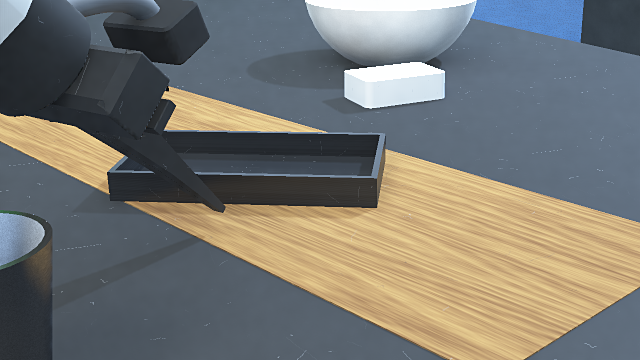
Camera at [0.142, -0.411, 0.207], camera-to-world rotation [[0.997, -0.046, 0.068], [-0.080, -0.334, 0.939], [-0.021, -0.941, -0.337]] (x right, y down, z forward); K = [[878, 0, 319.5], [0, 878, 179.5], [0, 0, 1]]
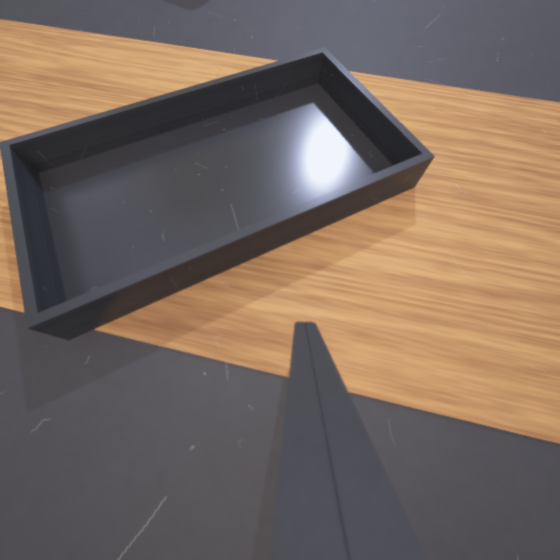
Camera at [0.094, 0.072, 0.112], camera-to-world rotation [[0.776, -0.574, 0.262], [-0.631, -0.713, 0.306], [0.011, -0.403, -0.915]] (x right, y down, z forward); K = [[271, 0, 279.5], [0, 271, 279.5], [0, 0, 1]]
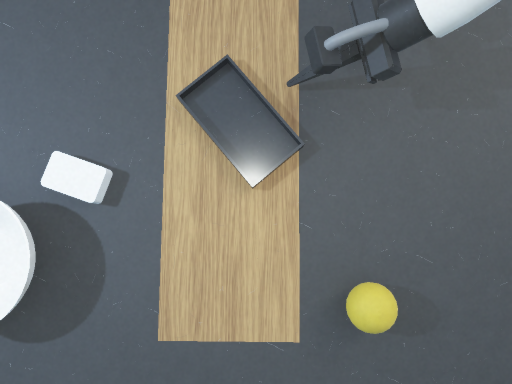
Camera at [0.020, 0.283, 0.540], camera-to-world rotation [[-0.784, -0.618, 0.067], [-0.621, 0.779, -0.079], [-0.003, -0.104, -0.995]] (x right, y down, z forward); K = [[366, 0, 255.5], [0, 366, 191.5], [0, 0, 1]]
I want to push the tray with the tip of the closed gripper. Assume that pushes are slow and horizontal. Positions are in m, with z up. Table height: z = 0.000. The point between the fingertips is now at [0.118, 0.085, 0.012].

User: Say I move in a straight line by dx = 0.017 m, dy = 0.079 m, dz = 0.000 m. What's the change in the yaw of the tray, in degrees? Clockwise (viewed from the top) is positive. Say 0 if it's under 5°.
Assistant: 0
